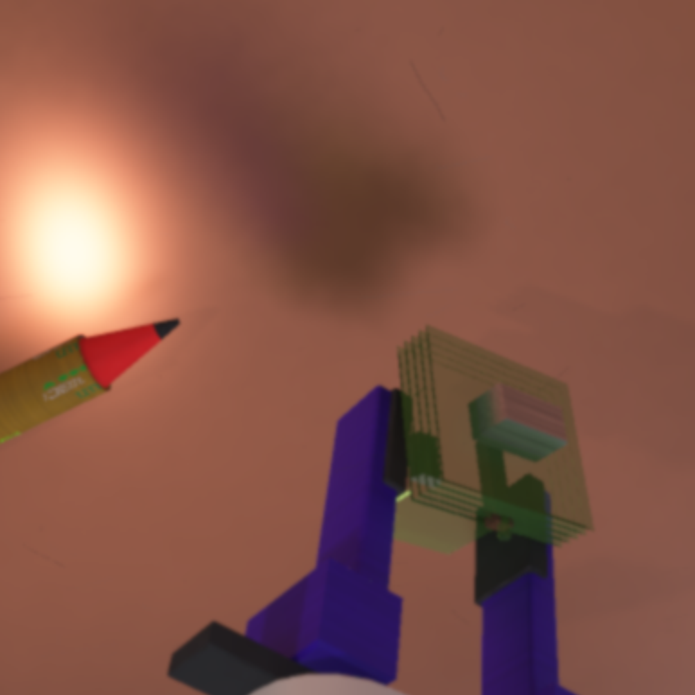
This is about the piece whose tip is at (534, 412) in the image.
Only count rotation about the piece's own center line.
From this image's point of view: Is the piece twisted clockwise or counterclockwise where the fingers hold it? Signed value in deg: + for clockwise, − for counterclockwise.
-15
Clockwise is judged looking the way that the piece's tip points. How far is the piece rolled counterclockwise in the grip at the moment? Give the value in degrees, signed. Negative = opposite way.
-15
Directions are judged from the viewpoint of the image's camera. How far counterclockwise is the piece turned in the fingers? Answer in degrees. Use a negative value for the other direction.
15
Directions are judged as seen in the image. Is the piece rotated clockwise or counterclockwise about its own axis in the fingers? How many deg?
counterclockwise, 15°
